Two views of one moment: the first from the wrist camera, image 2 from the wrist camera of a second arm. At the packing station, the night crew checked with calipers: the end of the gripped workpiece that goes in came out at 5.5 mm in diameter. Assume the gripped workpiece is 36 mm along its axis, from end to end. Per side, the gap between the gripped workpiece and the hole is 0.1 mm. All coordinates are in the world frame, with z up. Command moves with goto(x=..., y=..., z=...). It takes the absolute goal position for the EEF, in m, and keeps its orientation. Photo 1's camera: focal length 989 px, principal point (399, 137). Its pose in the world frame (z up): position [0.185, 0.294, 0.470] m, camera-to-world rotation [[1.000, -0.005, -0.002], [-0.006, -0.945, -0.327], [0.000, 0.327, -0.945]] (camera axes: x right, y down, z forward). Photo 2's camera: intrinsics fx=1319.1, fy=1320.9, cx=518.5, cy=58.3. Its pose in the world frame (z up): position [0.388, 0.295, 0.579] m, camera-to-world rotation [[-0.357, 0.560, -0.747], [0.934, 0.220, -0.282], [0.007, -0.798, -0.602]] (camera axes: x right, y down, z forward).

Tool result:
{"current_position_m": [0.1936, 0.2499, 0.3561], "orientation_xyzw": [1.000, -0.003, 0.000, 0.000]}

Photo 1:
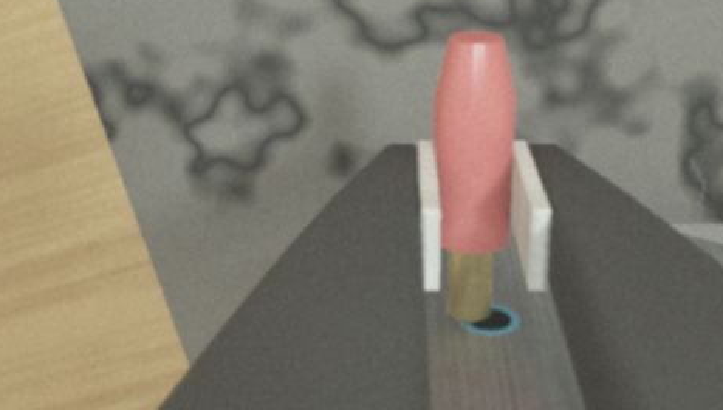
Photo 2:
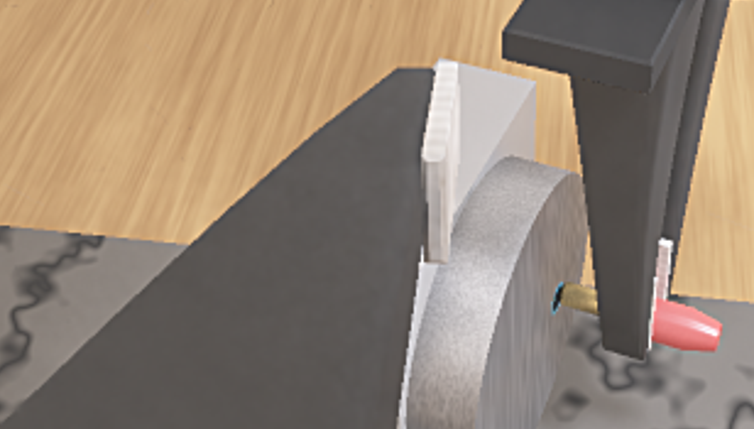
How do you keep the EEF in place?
goto(x=0.1936, y=0.2499, z=0.3561)
